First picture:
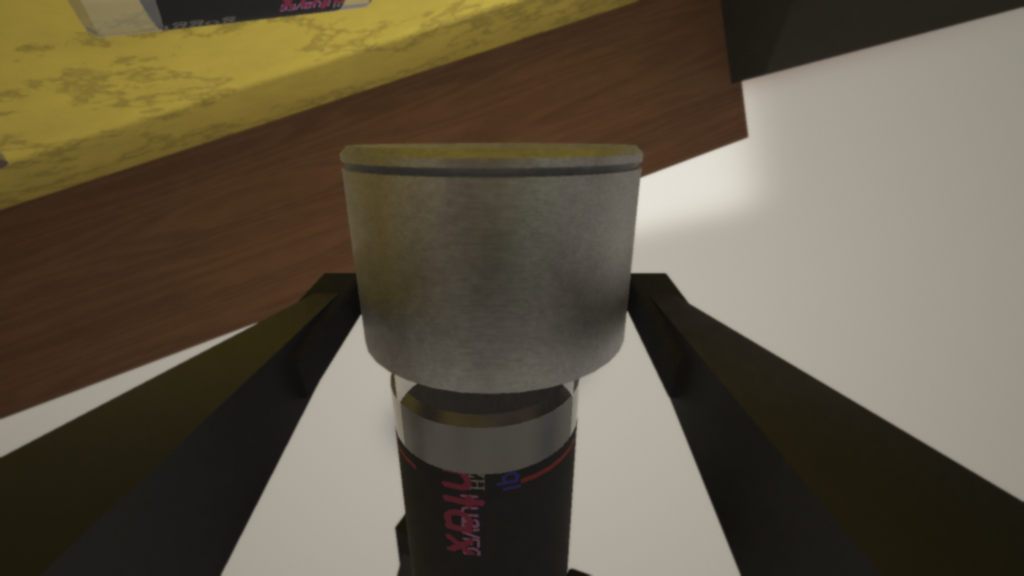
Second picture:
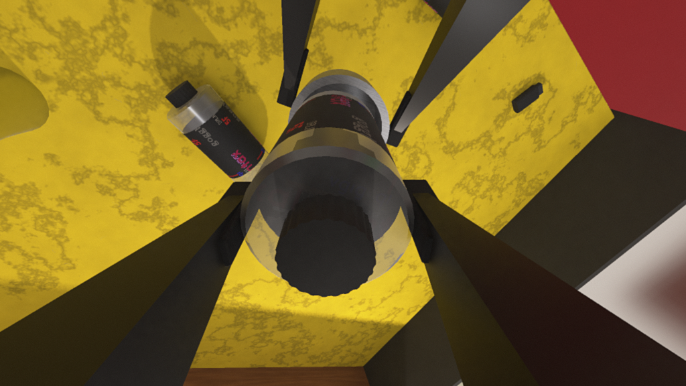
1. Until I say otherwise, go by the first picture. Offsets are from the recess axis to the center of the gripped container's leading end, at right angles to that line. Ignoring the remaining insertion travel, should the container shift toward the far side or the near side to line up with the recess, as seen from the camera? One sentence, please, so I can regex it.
It should shift toward the near side.

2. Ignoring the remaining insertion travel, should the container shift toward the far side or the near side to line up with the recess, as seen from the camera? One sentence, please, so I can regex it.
It should shift toward the near side.

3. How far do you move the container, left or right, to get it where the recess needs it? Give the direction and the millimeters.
3 mm right

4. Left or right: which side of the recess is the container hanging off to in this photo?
left
